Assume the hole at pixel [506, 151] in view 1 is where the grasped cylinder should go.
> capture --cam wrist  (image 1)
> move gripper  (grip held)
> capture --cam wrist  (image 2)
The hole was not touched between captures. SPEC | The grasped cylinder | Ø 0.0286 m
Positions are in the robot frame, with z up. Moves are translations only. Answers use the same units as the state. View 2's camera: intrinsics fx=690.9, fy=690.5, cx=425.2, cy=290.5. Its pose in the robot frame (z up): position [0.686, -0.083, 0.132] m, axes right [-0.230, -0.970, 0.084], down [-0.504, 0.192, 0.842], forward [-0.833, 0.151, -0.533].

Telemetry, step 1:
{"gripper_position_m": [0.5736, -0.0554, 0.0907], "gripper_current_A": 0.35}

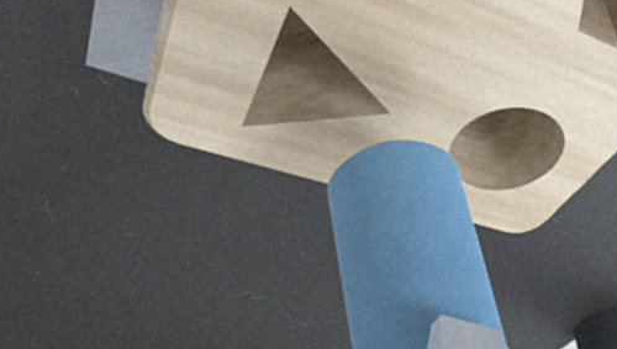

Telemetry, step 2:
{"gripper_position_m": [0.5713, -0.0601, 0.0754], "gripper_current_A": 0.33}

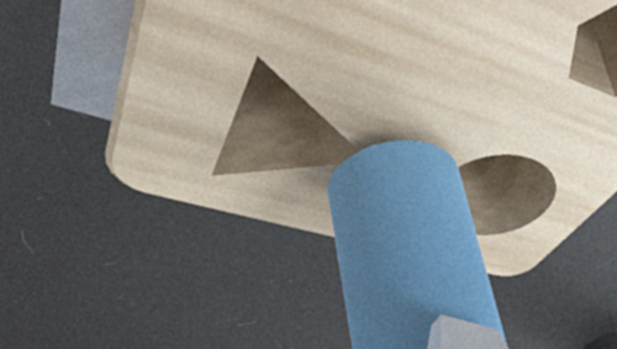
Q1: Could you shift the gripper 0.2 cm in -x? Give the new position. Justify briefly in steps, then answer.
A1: Now at [0.5713, -0.0601, 0.0754]
Move by [-0.0020, 0.0000, 0.0000]
x: 0.5713 - 0.0020 = 0.5693
y: -0.0601 + 0.0000 = -0.0601
z: 0.0754 + 0.0000 = 0.0754
Final answer: [0.5693, -0.0601, 0.0754]

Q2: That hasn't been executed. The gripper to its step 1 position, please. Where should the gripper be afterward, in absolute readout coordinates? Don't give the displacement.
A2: [0.5736, -0.0554, 0.0907]

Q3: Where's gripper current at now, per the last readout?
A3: 0.33 A
